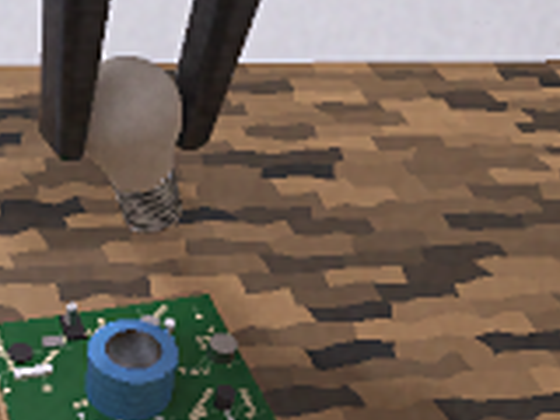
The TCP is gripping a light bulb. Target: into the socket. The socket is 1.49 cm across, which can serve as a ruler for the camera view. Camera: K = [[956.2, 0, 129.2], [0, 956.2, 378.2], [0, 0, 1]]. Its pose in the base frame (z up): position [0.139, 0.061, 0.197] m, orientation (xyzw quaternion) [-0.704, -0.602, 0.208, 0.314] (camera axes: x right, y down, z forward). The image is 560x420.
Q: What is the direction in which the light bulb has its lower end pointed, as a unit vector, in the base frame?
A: [-0.12, 0.32, -0.94]
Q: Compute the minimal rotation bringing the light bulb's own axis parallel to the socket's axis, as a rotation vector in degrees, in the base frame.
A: [-18, -7, 0]
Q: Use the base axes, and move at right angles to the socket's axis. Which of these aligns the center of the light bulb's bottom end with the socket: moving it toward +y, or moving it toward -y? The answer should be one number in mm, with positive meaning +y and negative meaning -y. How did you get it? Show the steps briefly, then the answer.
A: Move to the right ≈ -0.5 mm, along [0.28, 0.96, 0.00]
Move away from the viewer ≈ 0.7 mm, along [-0.96, 0.28, 0.00]
y: -0.5 × 0.96 + 0.7 × 0.28 = -0.3 mm
Answer: -0.3
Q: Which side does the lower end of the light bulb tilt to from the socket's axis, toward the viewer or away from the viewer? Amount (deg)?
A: away, 12°
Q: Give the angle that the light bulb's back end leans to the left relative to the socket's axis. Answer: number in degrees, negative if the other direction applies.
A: +16
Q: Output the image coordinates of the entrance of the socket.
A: (133, 349)
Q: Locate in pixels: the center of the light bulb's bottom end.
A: (152, 212)
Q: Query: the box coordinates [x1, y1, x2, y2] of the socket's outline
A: [105, 329, 162, 369]
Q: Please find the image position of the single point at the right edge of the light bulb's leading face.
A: (182, 210)
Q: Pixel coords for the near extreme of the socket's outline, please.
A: (131, 369)
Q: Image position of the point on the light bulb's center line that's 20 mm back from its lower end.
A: (135, 146)
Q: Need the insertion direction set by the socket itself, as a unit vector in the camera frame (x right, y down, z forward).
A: [-0.09, 0.69, 0.72]
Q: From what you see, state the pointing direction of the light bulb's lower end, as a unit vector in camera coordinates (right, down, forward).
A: [0.20, 0.54, 0.82]
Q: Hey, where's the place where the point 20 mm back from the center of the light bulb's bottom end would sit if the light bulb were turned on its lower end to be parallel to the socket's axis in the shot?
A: (162, 134)
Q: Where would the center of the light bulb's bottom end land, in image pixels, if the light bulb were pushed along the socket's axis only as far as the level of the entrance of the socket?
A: (135, 351)
